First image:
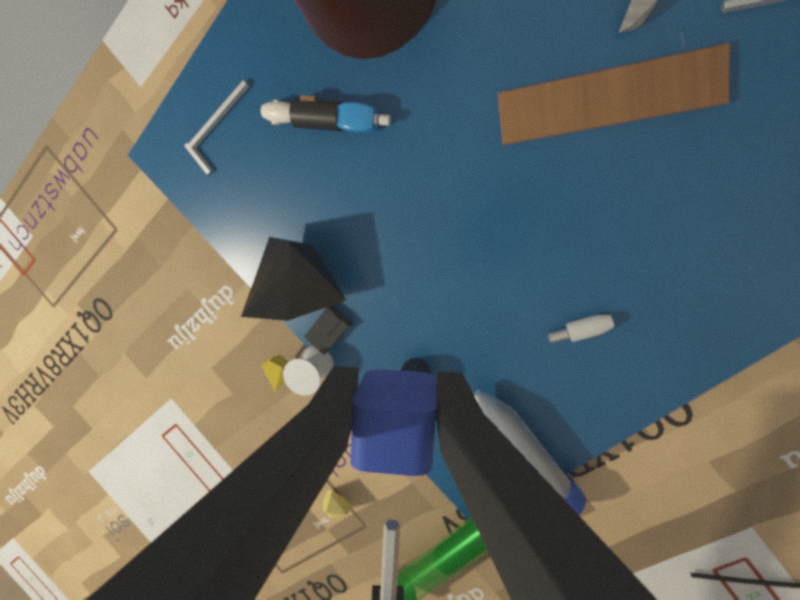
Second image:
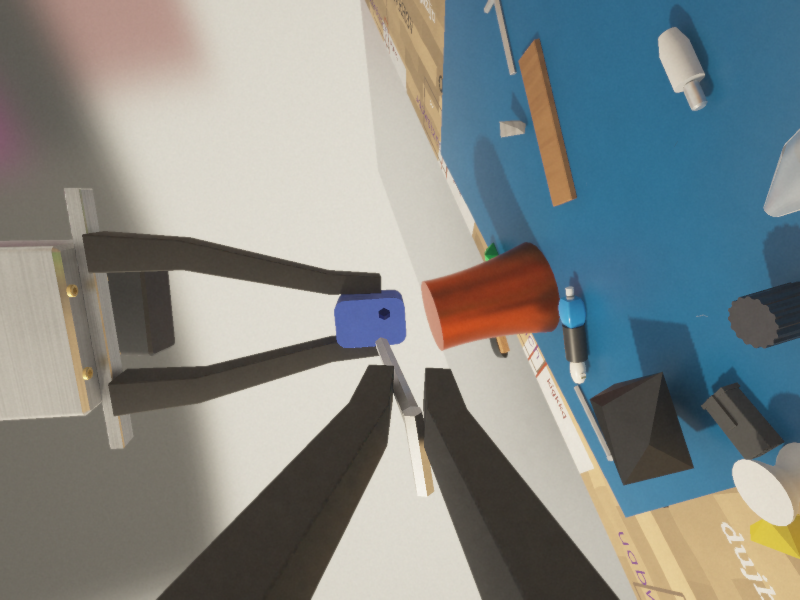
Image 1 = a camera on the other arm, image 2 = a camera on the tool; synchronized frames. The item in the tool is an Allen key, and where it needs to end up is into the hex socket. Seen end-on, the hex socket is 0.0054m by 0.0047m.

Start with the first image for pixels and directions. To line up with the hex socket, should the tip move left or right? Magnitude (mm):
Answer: right, 3 mm
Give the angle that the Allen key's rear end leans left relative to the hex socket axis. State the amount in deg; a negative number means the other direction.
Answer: 0
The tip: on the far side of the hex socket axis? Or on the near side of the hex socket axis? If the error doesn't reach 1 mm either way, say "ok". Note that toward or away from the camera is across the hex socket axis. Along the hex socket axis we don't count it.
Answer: near side
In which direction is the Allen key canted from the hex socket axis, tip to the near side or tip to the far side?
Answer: near side
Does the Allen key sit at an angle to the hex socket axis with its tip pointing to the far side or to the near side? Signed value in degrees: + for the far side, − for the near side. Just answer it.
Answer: -7
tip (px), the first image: (392, 524)
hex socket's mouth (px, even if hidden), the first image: (408, 435)
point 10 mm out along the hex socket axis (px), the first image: (406, 467)
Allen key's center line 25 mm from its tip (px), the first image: (388, 590)
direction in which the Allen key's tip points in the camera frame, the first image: [0.05, -0.96, -0.29]
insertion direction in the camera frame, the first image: [0.05, -0.99, -0.16]
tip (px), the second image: (381, 343)
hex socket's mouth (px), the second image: (384, 313)
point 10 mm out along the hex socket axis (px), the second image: (384, 320)
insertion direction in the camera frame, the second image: [-0.05, -0.24, 0.97]
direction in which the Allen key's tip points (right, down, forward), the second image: [-0.18, -0.23, 0.96]
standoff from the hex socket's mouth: 27 mm
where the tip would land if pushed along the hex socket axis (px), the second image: (380, 321)
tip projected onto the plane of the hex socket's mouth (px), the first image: (397, 437)
